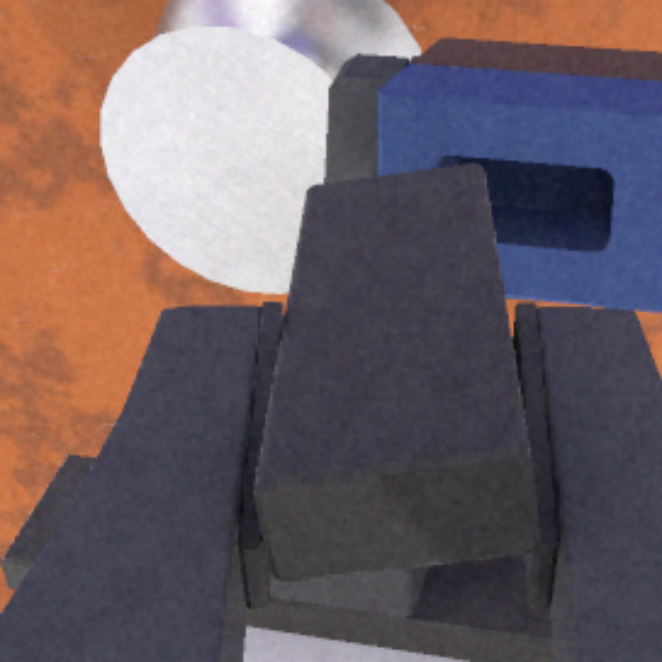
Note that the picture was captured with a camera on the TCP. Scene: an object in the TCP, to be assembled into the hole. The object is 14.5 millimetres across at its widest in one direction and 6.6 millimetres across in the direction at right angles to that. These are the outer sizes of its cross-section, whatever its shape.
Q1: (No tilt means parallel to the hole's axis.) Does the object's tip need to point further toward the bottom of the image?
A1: Yes
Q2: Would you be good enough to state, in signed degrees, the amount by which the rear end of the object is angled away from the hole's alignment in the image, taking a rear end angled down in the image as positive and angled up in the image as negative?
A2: +3°
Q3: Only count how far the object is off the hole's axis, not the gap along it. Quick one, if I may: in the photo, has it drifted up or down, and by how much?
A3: Up, 0.6 mm
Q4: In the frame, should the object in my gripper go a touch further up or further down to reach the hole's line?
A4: down
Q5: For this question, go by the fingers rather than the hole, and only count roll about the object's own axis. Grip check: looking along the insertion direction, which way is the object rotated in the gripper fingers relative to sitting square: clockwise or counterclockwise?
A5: Counterclockwise
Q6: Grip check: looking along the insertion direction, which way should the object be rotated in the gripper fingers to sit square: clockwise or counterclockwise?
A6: Clockwise
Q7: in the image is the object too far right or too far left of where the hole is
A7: too far left
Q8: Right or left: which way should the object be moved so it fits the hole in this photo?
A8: right
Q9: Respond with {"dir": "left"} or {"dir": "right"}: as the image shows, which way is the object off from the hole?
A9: {"dir": "left"}
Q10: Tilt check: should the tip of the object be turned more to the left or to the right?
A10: right
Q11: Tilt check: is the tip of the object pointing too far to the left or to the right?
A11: left
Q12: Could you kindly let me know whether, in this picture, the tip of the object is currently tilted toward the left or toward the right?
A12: The tip is tilted toward the left.
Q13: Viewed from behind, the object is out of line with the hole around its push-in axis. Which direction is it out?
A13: Counterclockwise
